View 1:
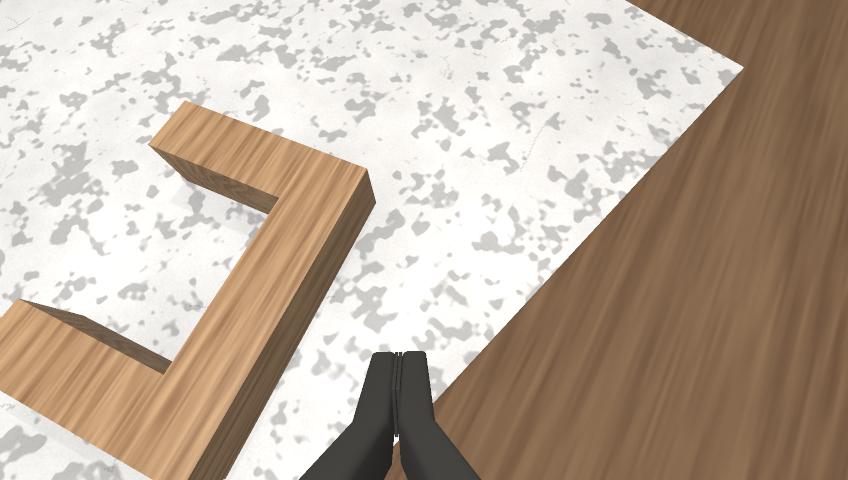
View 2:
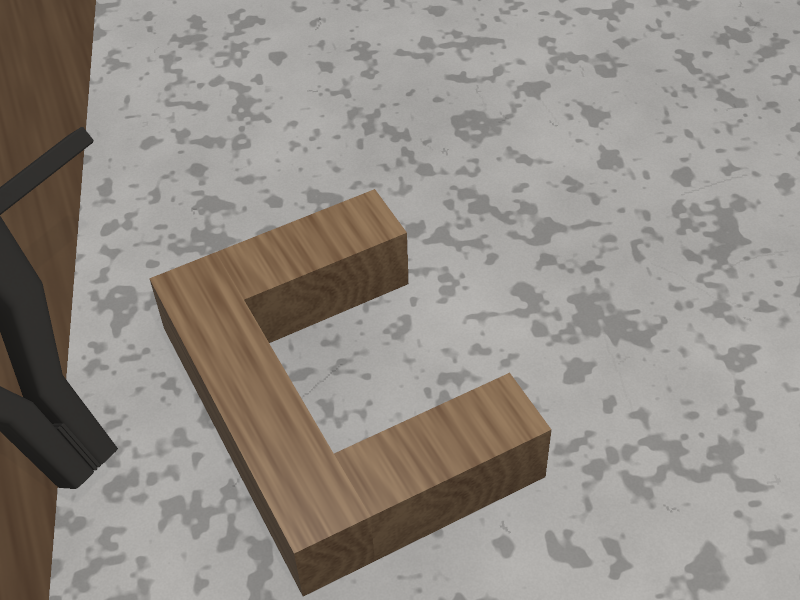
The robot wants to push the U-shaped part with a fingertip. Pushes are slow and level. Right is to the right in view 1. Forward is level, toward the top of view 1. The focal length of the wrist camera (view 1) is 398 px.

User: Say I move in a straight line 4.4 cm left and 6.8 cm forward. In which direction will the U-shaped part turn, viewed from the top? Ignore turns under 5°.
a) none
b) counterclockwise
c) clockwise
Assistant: b
